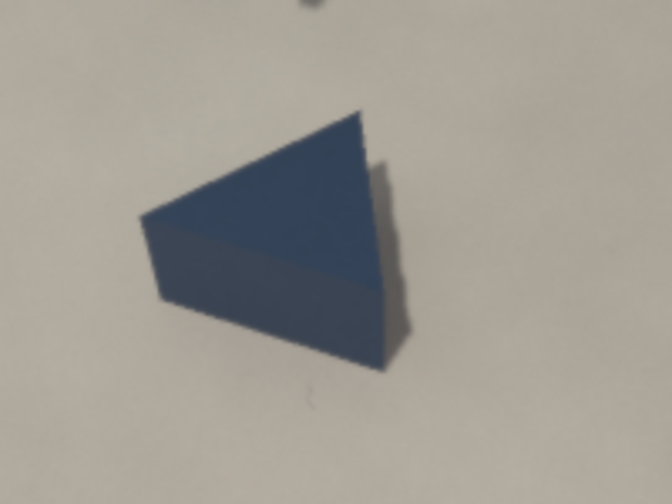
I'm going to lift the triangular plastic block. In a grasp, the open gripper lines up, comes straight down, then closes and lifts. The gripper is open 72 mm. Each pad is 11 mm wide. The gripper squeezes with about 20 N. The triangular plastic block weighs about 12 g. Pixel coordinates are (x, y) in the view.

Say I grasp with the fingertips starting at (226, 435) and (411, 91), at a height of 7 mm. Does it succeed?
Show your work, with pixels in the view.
Way in: clear.
The fingers overlap it by 15 mm from their tips.
Width at the pads: 30 mm
Once gripped, the pads press on it head-on.
Weight: about 12 g
Center of mass: (298, 246), 6 mm horizontally from the middle of where it's gripped
The pads can hold that.
Answer: Yes
